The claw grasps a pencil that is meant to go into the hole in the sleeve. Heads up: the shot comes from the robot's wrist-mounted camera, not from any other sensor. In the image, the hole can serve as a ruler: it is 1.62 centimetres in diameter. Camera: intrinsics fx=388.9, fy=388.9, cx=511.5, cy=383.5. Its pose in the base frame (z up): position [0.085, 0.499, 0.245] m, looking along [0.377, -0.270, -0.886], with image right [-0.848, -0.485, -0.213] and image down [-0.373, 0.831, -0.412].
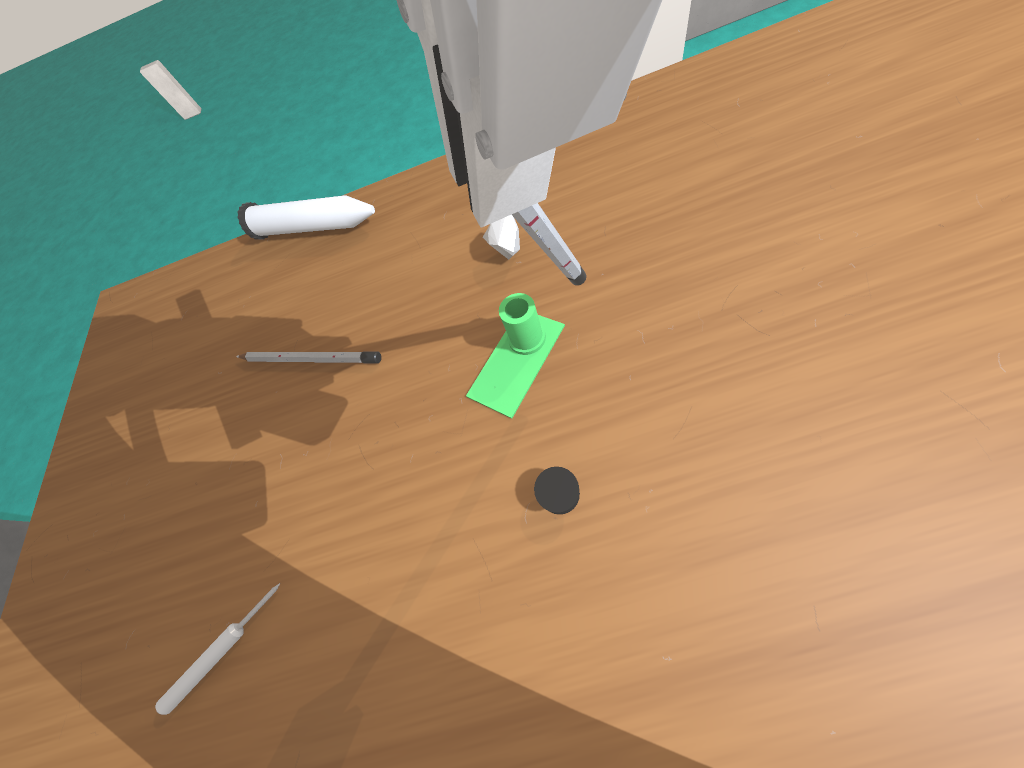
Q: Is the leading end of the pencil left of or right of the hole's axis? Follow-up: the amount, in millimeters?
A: 41.7 mm right
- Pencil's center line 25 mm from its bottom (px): (568, 265)
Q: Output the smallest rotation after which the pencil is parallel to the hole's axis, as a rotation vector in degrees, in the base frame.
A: [25, 2, 0]
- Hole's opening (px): (516, 308)
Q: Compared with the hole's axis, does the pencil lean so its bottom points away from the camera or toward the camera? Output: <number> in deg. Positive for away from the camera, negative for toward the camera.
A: 21.5
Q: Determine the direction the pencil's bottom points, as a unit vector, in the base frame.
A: [0.04, -0.42, -0.91]
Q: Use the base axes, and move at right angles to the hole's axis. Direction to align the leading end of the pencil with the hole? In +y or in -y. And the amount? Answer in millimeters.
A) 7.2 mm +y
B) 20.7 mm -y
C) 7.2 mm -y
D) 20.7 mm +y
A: D
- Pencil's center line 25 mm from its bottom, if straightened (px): (575, 247)
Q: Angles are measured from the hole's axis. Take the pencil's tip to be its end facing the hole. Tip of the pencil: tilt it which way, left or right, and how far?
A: 13.1° to the left
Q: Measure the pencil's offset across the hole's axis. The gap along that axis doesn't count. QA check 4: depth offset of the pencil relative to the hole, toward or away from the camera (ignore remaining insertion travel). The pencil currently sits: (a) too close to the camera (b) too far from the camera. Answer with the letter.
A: a
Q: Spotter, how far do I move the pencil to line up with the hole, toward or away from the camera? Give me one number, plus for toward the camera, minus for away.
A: -5.9 mm
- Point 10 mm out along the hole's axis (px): (513, 299)
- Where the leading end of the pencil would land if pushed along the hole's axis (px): (580, 300)
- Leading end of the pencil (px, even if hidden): (578, 277)
